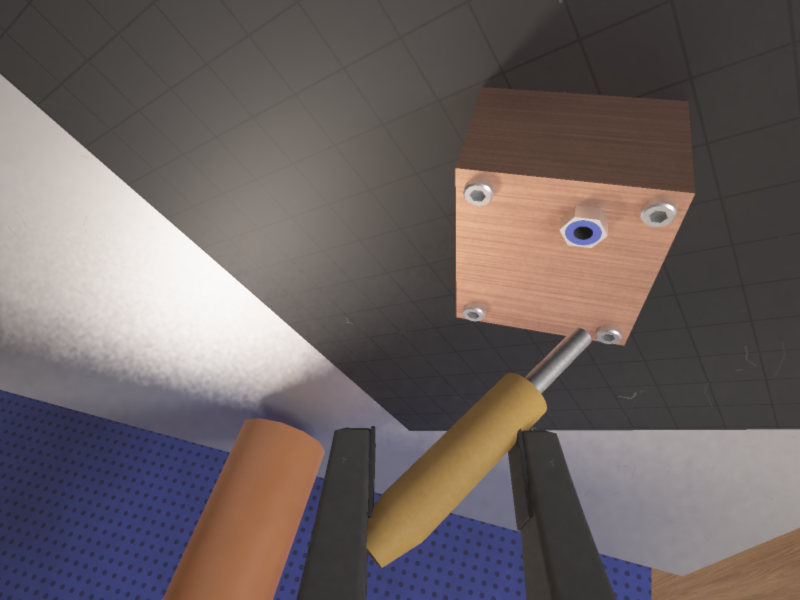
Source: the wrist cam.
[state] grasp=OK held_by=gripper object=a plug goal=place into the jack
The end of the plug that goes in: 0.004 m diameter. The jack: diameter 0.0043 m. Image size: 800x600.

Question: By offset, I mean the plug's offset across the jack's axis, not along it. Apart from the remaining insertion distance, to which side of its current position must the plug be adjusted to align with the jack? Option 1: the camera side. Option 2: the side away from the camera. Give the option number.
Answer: 2
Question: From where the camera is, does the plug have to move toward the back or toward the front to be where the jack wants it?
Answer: back
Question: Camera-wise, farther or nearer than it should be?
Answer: Nearer
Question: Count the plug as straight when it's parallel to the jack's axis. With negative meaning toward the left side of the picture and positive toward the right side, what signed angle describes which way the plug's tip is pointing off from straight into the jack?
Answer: +31°
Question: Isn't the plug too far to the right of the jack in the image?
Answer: Yes
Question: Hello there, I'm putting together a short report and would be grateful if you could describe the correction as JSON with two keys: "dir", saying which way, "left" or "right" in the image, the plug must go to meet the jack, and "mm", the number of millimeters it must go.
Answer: {"dir": "left", "mm": 1.9}
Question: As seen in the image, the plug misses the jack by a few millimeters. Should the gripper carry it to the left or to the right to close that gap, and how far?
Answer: To the left, 1.9 mm
